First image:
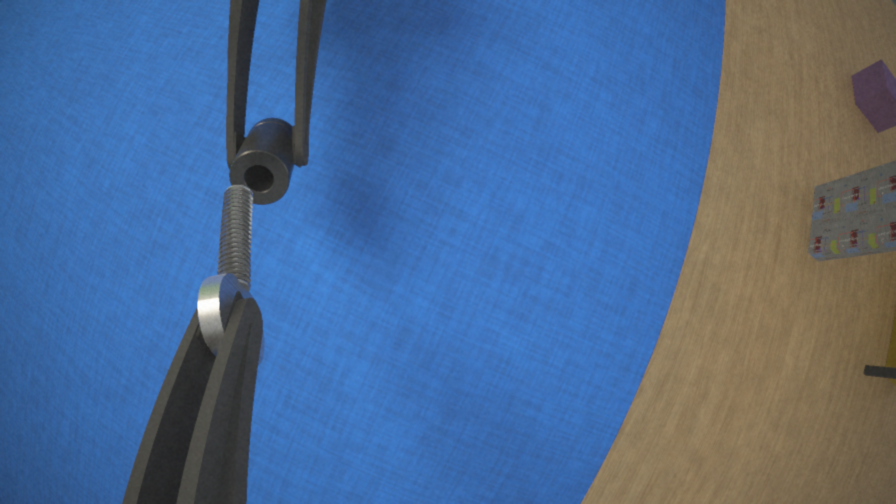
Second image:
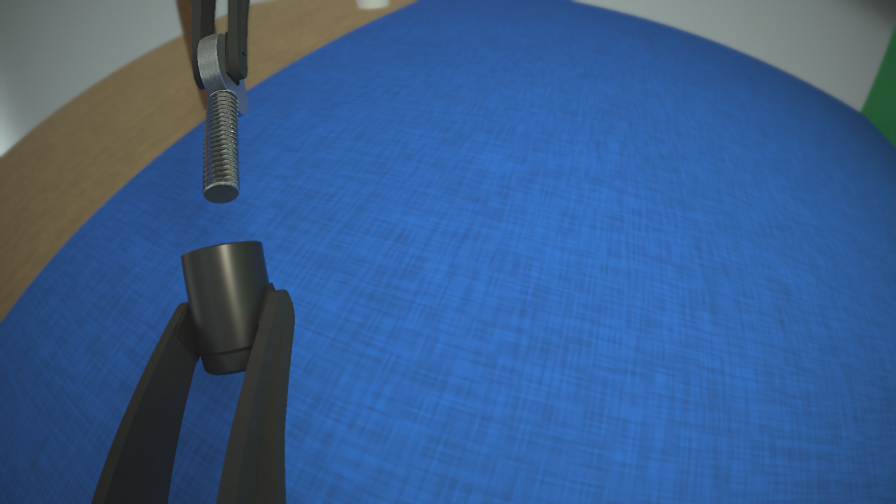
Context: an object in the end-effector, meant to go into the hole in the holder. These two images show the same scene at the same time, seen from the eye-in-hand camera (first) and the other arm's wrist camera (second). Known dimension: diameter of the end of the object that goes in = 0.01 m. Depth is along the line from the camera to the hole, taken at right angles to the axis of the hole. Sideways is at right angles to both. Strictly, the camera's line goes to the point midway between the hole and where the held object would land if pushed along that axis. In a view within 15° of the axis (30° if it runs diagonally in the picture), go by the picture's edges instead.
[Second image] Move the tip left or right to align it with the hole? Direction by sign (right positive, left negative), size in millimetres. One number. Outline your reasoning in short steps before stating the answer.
Tip at (221, 194), hole at (221, 249)
Gap along the axis ≈ 13.2 mm
Pushed straight in, it lands at (228, 246)
Its miss has a component of 7.4 px right
Scale that way ≈ 3.79 px/mm
Offset = 7.4 / 3.79 = 2.0 mm
=> -2.0
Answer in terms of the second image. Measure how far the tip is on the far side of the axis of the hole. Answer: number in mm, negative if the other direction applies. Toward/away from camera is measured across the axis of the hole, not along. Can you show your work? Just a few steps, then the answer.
The second image: tip at (221, 194), hole at (221, 249)
The first image: tip at (238, 194), hole at (258, 179)
Let g be the gap along the axis, d the offset away from the second image's camera, and s the offset to the right in the second image
s ≈ 2.0 mm
In the second image it looks 13.6 mm out along the axis: 0.99 g - 0.11 d = 13.6
In the first image it looks -4.6 mm across the axis (right is positive): 0.84 d - 0.54 s = -4.6
Solving: g = 13.3 mm, d = -4.2 mm
=> -4.2
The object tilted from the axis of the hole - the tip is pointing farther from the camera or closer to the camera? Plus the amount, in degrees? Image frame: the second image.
closer, 18 degrees
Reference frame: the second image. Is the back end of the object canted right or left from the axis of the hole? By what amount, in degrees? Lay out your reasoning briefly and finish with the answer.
Tip at (221, 194)
30 mm back along its center line: (222, 107)
If it were straight, that would be at (215, 88)
The difference has a component of 7.6 px right
At about 3.41 px/mm, that's 7.6 / 3.41 = 2.2 mm
Its back end leans asin(2.2 / 30) = 4° that way, so its tip points left
=> right, 4 degrees
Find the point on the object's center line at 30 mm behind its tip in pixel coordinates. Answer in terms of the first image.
(233, 278)
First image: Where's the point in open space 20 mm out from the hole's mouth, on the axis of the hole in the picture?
(246, 212)
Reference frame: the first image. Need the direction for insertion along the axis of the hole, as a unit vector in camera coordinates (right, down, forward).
[-0.20, -0.66, 0.73]
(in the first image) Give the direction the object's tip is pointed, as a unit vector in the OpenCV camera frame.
[-0.24, -0.85, 0.47]
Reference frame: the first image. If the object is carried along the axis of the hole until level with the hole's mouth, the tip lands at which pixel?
(247, 173)
